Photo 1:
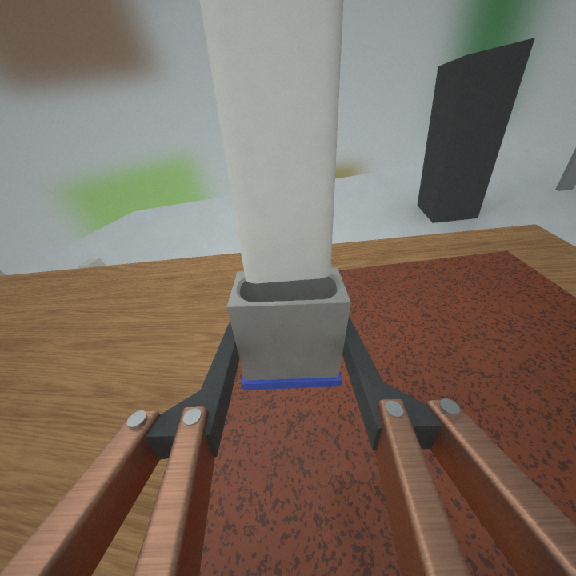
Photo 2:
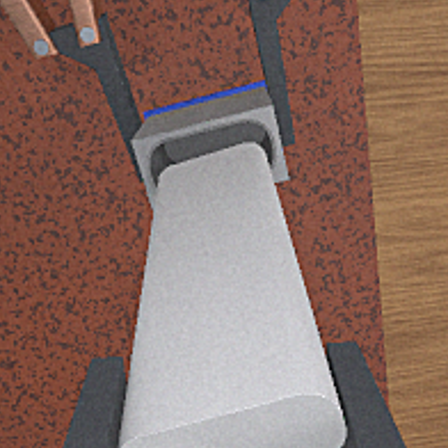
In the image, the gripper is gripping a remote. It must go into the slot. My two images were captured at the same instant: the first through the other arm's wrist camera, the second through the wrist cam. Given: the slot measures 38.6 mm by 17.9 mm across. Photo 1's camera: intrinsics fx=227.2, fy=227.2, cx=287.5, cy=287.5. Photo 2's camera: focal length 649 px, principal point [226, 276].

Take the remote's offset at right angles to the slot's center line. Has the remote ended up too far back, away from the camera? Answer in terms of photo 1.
Yes
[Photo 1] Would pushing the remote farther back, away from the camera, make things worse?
Yes
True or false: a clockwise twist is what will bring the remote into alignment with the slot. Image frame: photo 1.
True
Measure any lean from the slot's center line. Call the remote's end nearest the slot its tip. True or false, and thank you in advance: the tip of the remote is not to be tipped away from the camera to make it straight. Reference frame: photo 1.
False
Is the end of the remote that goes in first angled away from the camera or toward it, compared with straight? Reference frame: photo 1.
toward
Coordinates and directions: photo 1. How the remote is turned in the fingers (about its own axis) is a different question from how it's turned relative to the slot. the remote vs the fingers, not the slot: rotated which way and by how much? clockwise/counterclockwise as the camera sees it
counterclockwise, 14°
